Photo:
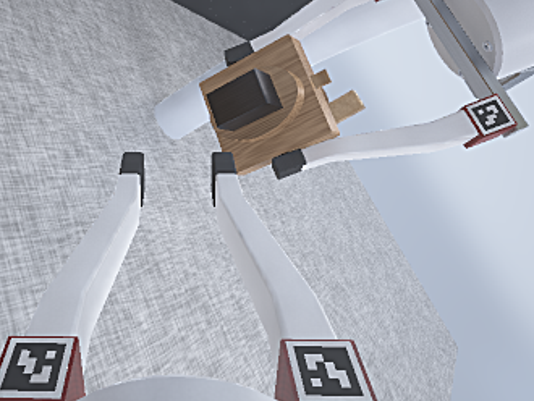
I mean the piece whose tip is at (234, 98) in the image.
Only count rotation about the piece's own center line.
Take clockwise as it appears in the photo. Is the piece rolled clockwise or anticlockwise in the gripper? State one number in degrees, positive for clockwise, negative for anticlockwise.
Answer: 3.5

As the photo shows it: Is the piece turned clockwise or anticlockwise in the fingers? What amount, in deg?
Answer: 3.5° clockwise
